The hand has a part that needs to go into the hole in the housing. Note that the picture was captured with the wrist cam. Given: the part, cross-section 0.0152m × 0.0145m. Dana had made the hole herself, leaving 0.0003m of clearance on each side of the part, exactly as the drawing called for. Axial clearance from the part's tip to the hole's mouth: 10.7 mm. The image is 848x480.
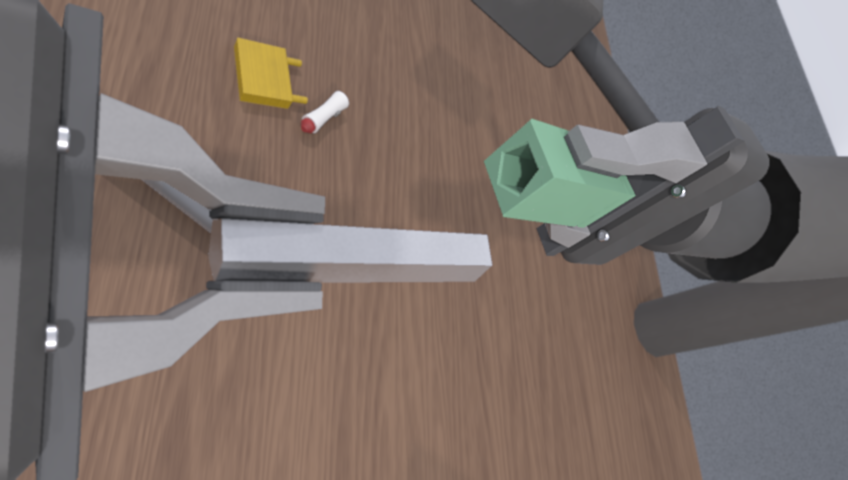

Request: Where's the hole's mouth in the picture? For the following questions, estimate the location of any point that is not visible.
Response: (516, 168)
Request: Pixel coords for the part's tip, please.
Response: (475, 255)
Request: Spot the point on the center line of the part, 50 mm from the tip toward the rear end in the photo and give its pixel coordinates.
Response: (324, 251)
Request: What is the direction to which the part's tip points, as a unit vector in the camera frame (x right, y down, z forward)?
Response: [0.83, 0.03, 0.56]
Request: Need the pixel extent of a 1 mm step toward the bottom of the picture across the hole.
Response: 3.2
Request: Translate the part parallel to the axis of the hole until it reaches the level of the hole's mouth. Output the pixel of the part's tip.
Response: (499, 257)
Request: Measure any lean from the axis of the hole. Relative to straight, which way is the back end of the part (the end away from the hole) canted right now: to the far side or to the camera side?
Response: Far side
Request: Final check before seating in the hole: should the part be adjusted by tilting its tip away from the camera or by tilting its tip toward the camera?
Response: It should be adjusted by tilting its tip 4° away from the camera.
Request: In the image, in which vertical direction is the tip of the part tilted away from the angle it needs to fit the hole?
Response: Up
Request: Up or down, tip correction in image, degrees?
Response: Down 2°
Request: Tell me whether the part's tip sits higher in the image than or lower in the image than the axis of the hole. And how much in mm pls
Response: Lower, 28.7 mm
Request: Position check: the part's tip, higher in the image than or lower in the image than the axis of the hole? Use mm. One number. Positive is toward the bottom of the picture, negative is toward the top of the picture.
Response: 28.7
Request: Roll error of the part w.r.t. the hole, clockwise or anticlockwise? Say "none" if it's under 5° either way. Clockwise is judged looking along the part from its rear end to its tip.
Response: Clockwise
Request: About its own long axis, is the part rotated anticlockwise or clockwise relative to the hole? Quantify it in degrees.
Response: Clockwise, 12°
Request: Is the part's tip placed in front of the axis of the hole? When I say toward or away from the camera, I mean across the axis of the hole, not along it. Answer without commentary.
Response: No
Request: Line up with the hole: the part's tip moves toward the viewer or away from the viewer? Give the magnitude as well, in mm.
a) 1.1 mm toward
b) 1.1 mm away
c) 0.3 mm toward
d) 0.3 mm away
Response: a
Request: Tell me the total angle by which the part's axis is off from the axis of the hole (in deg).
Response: 4°
